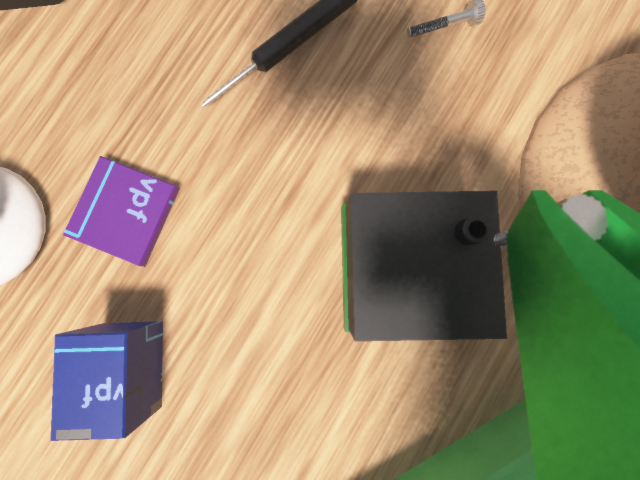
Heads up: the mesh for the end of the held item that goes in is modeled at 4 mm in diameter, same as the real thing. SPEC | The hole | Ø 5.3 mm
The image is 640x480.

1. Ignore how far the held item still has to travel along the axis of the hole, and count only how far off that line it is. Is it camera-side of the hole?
No.

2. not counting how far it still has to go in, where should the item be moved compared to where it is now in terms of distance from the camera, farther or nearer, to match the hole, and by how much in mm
nearer, 4.4 mm

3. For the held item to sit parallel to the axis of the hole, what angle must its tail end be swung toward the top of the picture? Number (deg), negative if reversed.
-2

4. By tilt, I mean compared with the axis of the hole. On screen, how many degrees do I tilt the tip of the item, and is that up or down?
2°, up
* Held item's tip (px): (500, 240)
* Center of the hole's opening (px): (477, 229)
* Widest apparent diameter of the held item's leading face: 15 px
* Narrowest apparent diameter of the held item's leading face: 13 px
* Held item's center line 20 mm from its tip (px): (546, 228)
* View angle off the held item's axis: 29 degrees
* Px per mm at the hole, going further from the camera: 3.4
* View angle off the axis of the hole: 26 degrees
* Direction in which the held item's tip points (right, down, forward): [-0.01, 0.14, 0.99]
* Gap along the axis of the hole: 2.4 mm
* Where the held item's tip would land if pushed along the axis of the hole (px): (496, 241)
